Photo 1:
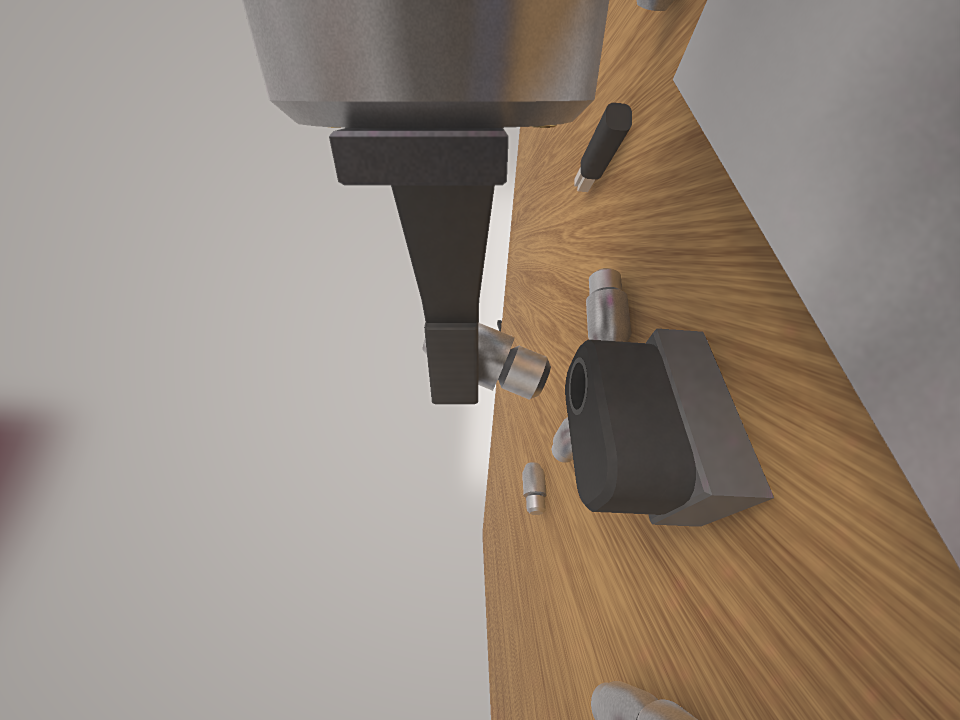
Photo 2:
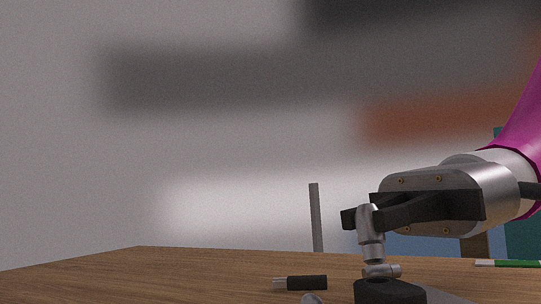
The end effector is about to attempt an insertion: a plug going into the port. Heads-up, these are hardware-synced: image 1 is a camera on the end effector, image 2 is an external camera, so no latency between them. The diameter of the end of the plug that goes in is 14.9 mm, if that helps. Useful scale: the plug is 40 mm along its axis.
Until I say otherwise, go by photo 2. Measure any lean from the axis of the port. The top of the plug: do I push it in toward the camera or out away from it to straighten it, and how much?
In toward the camera, 19 degrees
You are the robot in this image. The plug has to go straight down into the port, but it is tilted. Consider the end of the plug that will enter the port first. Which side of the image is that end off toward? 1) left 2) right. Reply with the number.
2
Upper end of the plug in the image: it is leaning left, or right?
left
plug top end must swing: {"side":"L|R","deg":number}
{"side":"R","deg":4}
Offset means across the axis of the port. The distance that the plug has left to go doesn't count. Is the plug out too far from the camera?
Yes
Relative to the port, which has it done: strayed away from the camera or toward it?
away
